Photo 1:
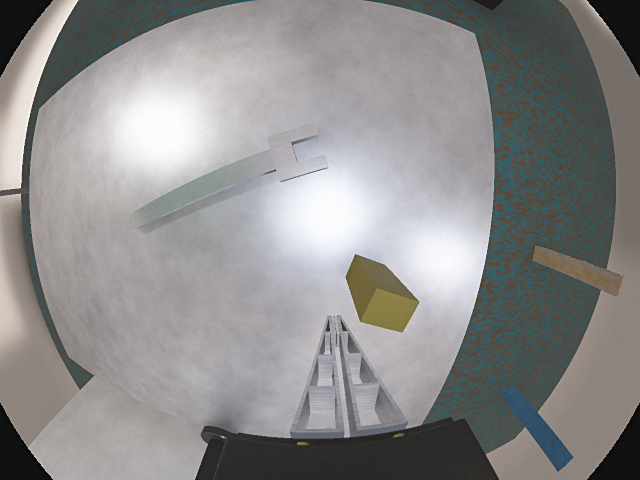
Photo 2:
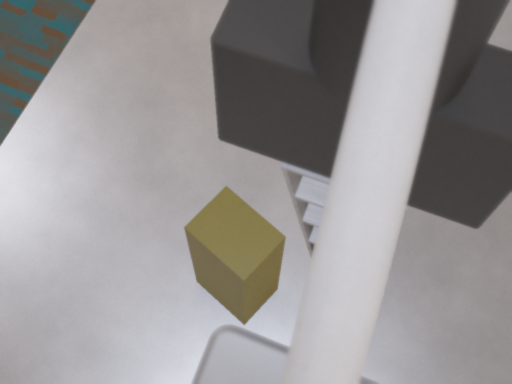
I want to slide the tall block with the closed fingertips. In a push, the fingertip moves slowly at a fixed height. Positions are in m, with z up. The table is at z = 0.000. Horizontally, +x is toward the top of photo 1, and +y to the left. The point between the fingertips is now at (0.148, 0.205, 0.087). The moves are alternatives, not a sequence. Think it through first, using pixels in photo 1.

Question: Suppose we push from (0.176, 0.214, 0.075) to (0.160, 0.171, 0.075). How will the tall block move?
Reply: Center of mass: (375, 287)
Path: (321, 281) to (376, 299)
The push is 0.075 m up, and the edge of the base is 0.019 m past the center of mass.
Tipping takes table friction over about 0.3, and most tables have more.
Answer: It starts to tip over.

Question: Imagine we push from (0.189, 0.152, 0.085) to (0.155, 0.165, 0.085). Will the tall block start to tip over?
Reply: Center of mass: (375, 287)
Path: (408, 266) to (386, 310)
The push is 0.085 m up, and the edge of the base is 0.014 m past the center of mass.
Tipping takes table friction over about 0.2, and most tables have more.
Answer: Yes

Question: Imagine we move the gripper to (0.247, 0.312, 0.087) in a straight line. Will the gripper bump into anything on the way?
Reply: Path of the gripper's tip: (333, 322) to (183, 188)
Height above the table: 0.087 m to 0.087 m
Nothing is in the way.
Answer: No.
